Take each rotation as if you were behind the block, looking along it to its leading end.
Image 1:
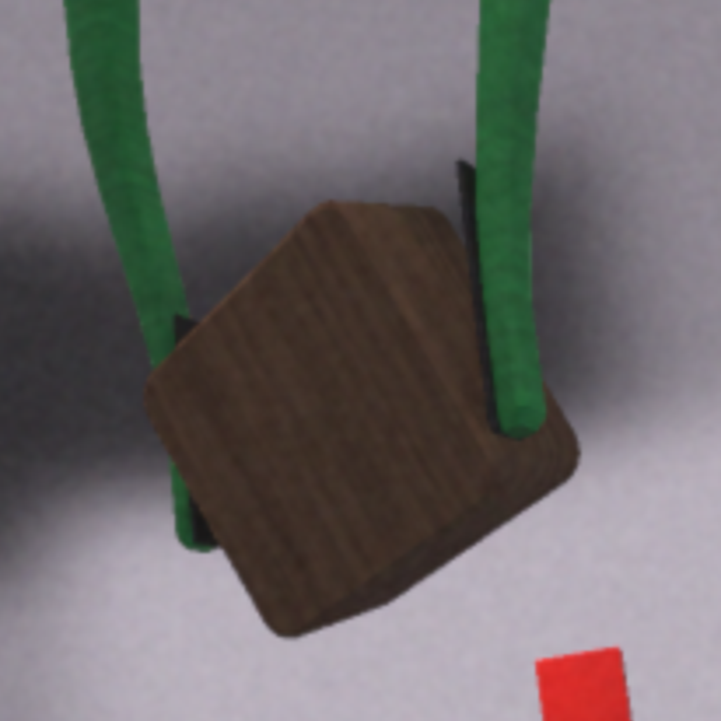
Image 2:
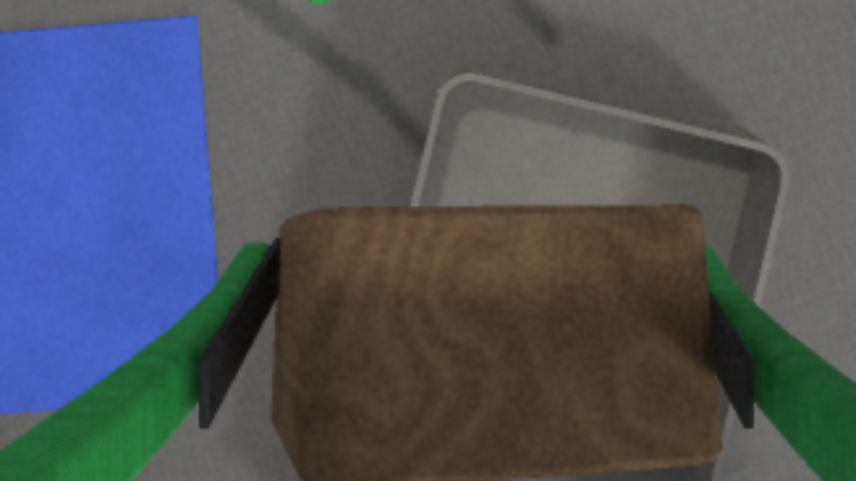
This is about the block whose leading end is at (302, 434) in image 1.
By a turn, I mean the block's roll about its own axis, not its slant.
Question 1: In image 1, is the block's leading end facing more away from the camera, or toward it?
toward

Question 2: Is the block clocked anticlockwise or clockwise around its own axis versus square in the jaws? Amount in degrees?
clockwise, 15 degrees
